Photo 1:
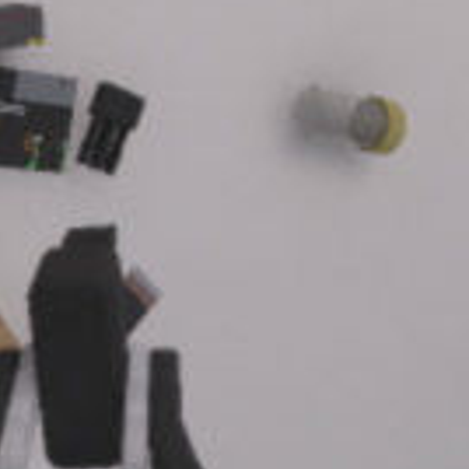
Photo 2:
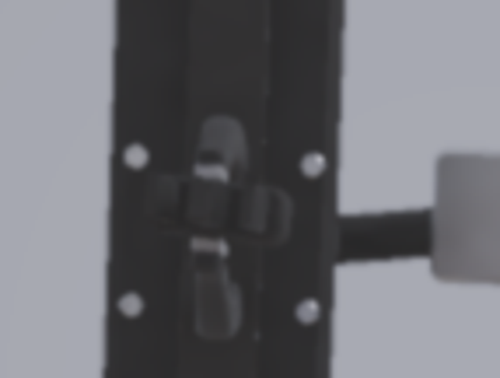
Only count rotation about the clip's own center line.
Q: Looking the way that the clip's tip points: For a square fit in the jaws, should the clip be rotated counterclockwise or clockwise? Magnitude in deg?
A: clockwise, 4°
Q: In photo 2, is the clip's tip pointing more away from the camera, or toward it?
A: toward
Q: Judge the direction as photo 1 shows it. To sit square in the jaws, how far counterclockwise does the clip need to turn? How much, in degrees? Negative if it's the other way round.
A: -4
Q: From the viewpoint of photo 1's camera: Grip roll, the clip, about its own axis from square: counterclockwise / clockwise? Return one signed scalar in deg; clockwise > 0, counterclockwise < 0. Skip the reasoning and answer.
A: -4
